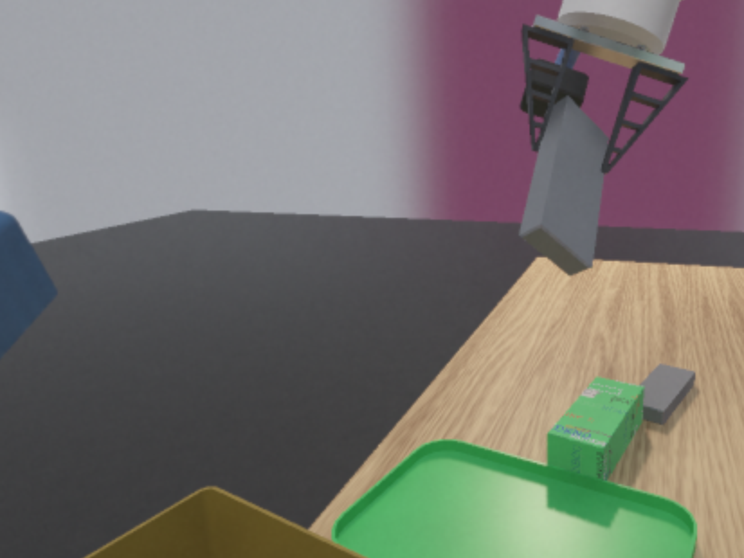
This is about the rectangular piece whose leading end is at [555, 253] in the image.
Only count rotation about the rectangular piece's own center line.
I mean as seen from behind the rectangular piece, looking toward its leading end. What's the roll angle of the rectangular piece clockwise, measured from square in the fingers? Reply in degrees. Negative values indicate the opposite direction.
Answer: -31

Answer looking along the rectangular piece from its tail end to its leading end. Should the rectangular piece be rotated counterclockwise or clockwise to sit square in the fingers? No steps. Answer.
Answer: clockwise

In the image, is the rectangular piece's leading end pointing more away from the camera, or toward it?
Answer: toward
